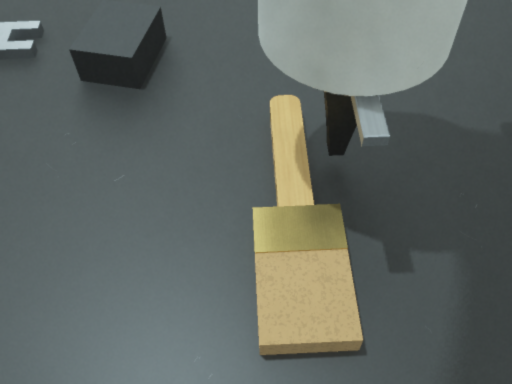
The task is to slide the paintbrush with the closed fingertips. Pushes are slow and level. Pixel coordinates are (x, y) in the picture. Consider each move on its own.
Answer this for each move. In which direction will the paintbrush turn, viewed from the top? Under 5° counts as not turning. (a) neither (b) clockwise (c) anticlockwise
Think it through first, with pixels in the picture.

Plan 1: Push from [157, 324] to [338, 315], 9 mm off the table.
Center of mass: [297, 224]
Looking along the push, its line passes 51 mm right of the center of mass.
Pushing on the right turns it counterclockwise.
Answer: c

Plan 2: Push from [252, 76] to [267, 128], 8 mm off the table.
Center of mass: [297, 224]
Looking along the push, its line passes 1 mm right of the center of mass.
That leaves almost no lever to turn it.
Answer: a

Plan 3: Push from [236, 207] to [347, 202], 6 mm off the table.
Center of mass: [297, 224]
Looking along the push, its line passes 13 mm left of the center of mass.
Pushing on the left turns it clockwise.
Answer: b

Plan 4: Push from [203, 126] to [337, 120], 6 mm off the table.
Center of mass: [297, 224]
Looking along the push, its line passes 72 mm left of the center of mass.
Pushing on the left turns it clockwise.
Answer: b

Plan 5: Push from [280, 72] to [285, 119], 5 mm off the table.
Center of mass: [297, 224]
The line of the push goes through the center of mass.
That leaves almost no lever to turn it.
Answer: a

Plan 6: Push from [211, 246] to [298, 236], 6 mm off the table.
Center of mass: [297, 224]
Looking along the push, its line passes 7 mm right of the center of mass.
Pushing on the right turns it counterclockwise.
Answer: c
